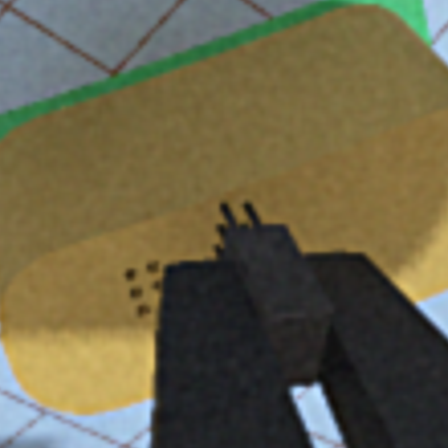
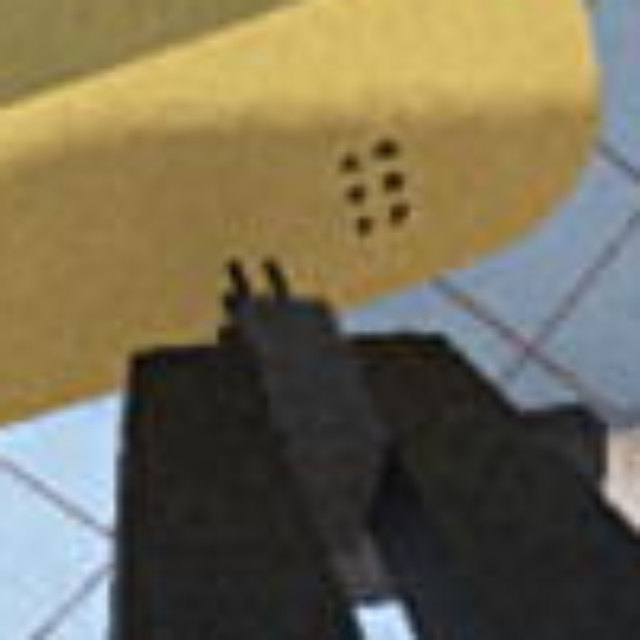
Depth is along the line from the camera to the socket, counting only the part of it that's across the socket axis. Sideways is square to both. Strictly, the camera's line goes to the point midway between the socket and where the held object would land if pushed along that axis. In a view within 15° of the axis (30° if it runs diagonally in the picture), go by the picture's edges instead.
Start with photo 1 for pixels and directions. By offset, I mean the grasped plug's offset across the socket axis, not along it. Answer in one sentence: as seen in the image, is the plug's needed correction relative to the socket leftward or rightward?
Its needed correction is leftward.
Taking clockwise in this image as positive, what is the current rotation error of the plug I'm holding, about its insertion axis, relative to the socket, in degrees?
+20.0°
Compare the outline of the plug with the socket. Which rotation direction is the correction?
Counterclockwise
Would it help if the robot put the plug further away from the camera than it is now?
Yes
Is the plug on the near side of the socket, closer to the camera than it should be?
Yes
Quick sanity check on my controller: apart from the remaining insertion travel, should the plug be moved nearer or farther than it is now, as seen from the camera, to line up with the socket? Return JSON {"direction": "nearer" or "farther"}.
{"direction": "farther"}
